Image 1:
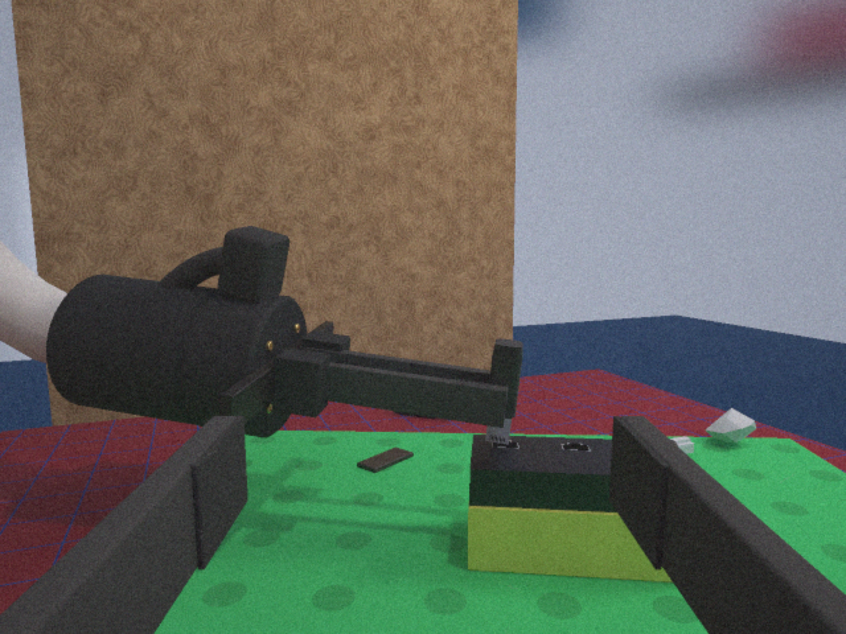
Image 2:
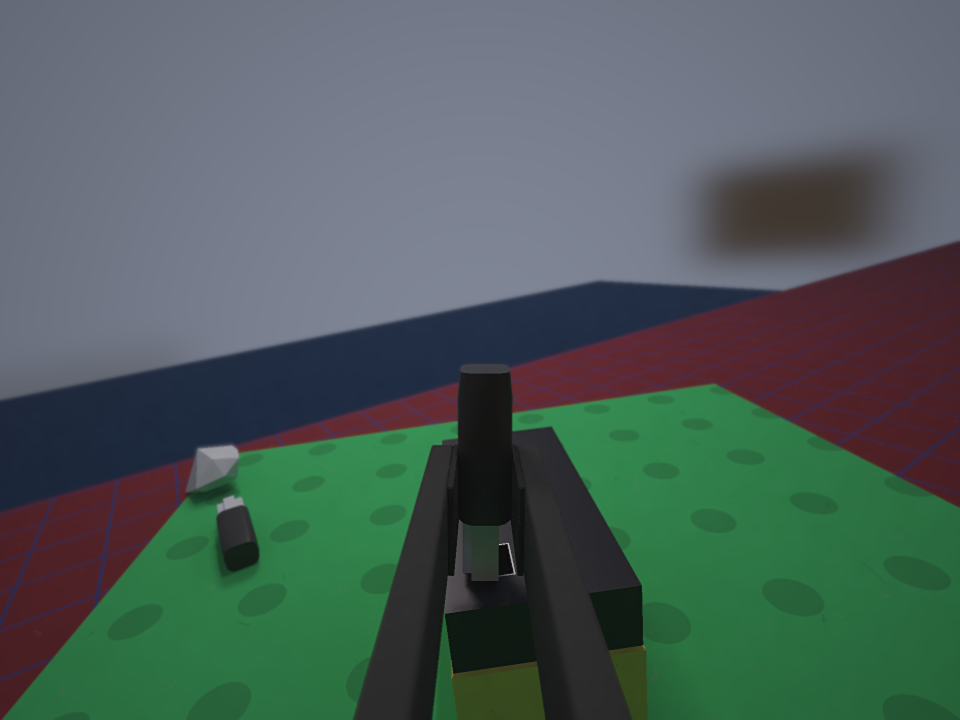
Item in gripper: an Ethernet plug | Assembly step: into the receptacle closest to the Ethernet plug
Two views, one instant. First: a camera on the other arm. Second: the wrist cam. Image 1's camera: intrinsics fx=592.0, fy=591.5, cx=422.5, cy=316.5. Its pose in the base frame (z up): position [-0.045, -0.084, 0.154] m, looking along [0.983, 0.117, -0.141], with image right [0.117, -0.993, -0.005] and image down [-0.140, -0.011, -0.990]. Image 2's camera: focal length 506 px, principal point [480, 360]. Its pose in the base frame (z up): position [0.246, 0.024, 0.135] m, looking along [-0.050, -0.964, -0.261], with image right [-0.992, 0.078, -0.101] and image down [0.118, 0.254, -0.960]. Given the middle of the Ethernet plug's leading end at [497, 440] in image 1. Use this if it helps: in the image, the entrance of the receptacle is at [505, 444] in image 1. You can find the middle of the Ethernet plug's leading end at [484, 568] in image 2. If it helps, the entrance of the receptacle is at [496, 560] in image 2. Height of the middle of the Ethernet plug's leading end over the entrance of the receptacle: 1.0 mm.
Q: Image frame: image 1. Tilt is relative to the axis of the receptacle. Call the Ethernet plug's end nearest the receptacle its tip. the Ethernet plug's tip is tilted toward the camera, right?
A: no
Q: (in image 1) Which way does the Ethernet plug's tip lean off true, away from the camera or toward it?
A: Away
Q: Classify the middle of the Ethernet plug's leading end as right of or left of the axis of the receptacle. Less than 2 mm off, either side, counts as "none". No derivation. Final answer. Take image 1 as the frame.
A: Left
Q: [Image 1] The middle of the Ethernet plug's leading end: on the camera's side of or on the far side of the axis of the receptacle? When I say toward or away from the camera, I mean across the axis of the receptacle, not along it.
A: Far side
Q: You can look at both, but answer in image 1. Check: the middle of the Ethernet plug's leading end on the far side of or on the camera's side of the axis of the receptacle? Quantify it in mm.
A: Far side, 3.4 mm
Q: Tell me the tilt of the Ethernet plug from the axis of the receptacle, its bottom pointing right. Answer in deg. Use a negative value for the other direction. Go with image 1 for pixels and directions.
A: -5.6
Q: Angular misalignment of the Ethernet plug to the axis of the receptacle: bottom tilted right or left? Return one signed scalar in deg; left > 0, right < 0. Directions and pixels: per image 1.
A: 5.6
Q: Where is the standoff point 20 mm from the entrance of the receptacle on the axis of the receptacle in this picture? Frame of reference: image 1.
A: [505, 406]
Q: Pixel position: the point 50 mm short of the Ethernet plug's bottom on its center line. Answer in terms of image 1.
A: [508, 346]
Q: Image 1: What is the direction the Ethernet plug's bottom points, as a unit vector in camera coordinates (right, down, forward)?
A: [-0.08, 0.96, 0.26]
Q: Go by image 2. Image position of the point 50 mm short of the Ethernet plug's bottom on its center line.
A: [485, 375]
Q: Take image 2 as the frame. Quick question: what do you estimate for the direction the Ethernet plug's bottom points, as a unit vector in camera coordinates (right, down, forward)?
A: [0.00, 0.99, 0.16]
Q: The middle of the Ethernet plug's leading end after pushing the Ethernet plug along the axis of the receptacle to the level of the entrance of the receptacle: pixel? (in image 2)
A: [485, 571]
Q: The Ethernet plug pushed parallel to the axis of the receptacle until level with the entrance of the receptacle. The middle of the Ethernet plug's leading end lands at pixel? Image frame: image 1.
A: [497, 442]
